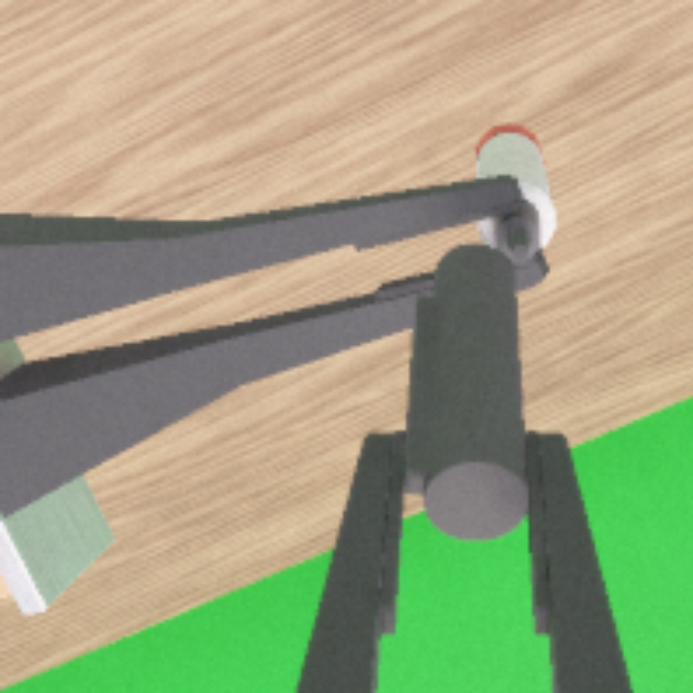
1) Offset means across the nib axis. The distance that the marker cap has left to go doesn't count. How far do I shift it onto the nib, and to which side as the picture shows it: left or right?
6 mm to the right
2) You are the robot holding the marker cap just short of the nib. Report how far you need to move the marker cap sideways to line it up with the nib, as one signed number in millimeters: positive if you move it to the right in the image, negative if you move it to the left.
+6 mm
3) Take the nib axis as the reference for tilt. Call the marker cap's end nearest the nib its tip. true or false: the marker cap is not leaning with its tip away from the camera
true
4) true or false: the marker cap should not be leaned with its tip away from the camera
false
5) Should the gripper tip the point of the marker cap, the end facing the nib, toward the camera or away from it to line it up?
Away from it
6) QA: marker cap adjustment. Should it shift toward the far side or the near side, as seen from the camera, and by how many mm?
Near side, 3 mm
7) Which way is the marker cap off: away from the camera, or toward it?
away
